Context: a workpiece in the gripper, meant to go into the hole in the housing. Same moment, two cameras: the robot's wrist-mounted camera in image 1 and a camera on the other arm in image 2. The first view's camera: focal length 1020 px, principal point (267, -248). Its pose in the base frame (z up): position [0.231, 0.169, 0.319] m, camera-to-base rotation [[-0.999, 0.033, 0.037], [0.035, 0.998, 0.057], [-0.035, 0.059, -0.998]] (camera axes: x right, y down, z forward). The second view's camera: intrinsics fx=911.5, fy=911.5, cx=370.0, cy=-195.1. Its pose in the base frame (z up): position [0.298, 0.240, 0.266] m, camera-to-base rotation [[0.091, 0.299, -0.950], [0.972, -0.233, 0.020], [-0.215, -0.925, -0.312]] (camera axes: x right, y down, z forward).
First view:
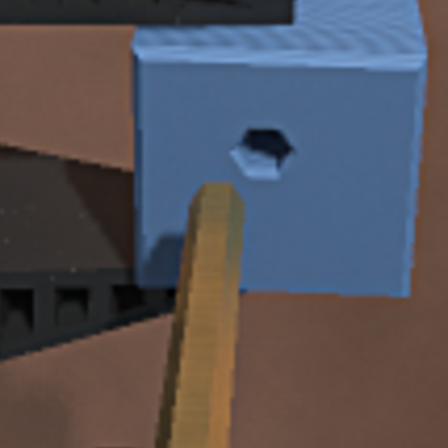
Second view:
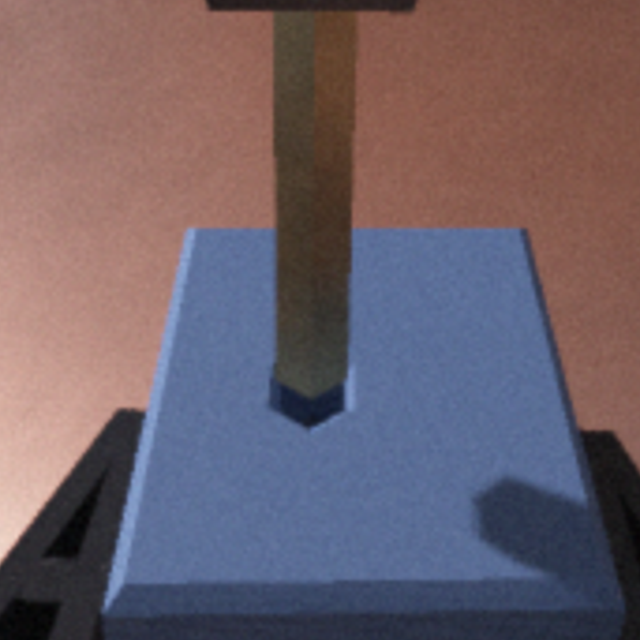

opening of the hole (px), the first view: (263, 153)
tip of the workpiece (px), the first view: (218, 200)
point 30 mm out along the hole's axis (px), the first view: (252, 366)
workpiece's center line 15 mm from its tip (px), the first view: (206, 306)
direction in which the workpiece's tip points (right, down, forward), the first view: [0.03, -0.30, 0.95]
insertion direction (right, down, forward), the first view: [0.03, -0.30, 0.95]
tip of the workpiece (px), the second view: (312, 364)
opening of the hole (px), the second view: (311, 386)
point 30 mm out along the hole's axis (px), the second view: (314, 85)
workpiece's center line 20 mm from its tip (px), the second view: (314, 149)
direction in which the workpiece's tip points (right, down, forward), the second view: [-0.03, 0.95, 0.30]
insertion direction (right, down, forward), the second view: [-0.03, 0.95, 0.30]
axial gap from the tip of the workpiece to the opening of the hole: 8.1 mm
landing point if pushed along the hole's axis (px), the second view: (311, 442)
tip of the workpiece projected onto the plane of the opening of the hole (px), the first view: (223, 152)

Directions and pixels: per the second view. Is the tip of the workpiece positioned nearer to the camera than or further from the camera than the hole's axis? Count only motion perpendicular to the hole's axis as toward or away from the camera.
nearer

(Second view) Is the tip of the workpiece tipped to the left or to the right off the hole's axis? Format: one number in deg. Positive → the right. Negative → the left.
0
